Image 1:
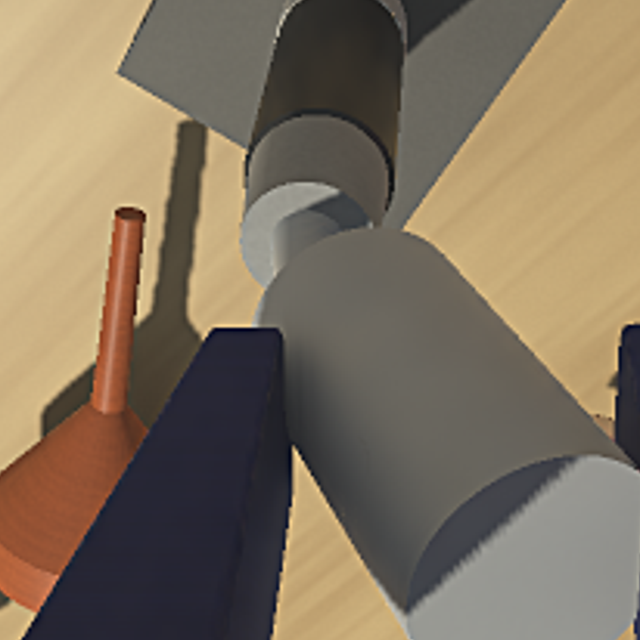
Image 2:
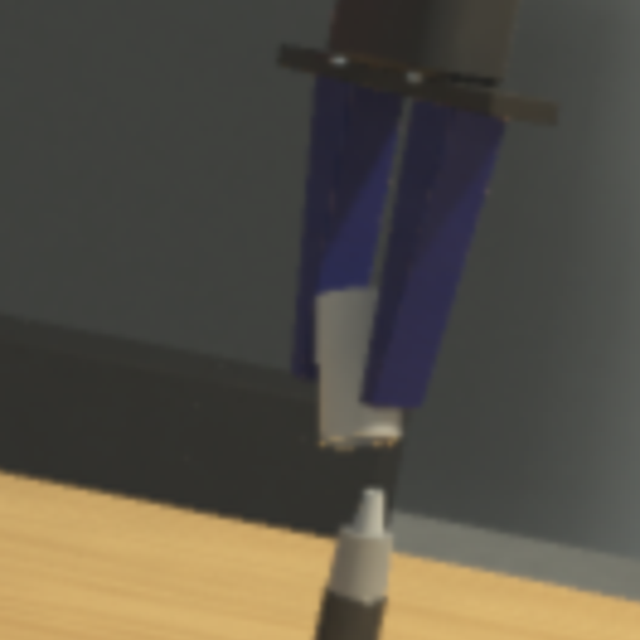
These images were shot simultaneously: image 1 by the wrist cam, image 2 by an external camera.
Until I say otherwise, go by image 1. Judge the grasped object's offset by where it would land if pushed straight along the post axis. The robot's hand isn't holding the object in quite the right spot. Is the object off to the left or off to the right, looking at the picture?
It's off to the right.
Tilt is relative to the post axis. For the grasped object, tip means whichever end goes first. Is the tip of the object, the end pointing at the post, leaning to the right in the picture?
No
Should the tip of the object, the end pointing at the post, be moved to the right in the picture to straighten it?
Yes
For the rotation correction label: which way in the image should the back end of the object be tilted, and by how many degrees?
Left, 22°
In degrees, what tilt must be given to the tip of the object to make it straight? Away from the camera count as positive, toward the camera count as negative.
-4°
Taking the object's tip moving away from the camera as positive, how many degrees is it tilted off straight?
4°
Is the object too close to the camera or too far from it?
Too close
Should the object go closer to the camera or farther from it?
Farther
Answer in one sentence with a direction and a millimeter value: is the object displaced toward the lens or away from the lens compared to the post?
It is displaced 3.6 mm toward the lens.
